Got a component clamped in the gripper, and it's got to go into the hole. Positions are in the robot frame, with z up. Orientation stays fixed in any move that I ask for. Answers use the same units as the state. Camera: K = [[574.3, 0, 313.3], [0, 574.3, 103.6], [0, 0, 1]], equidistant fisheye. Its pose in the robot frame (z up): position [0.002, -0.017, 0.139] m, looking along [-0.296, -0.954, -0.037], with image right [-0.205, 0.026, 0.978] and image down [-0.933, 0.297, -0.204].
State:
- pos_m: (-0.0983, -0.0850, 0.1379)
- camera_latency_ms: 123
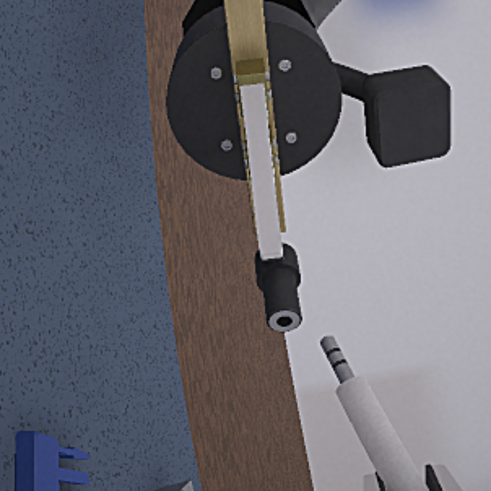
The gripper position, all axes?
(-0.0983, -0.0850, 0.1379)
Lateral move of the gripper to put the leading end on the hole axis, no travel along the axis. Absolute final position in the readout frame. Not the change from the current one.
(-0.0997, -0.0844, 0.1289)
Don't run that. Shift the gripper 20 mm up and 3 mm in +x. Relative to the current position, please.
(0.0030, 0.0000, 0.0200)
